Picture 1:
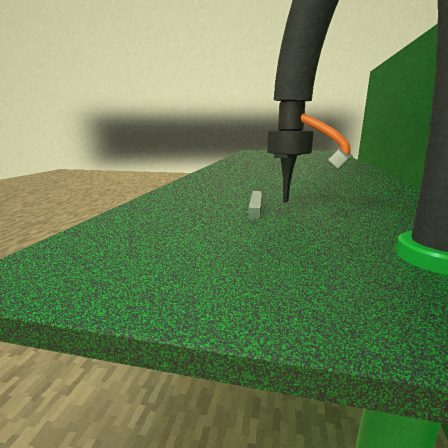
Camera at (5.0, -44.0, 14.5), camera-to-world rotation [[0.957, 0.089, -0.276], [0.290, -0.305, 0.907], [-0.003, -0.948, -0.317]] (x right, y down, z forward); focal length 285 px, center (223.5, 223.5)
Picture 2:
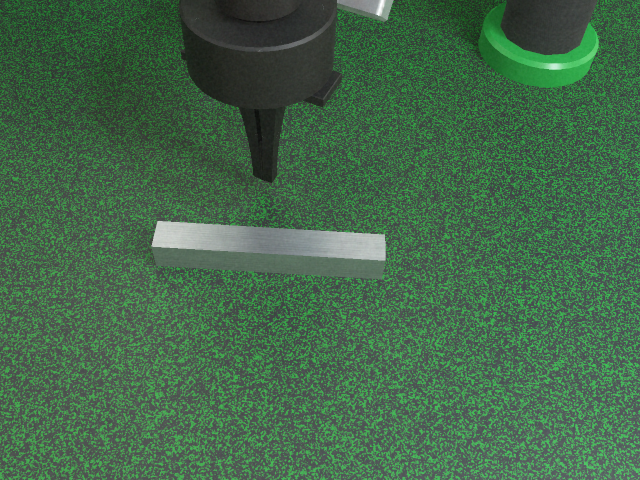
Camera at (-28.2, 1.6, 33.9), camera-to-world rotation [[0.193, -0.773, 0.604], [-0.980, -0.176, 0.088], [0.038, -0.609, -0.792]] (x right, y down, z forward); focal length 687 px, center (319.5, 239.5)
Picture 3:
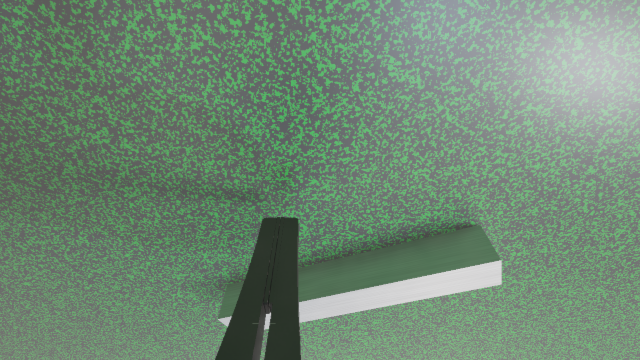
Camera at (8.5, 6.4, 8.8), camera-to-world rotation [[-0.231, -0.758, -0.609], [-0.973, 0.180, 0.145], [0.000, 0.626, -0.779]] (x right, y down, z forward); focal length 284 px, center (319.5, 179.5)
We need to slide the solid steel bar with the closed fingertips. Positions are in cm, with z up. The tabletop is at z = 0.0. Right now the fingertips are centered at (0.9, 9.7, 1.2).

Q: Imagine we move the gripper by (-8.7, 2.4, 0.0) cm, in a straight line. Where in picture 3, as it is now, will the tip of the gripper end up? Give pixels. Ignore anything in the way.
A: (288, 327)

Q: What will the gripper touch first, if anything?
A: The solid steel bar
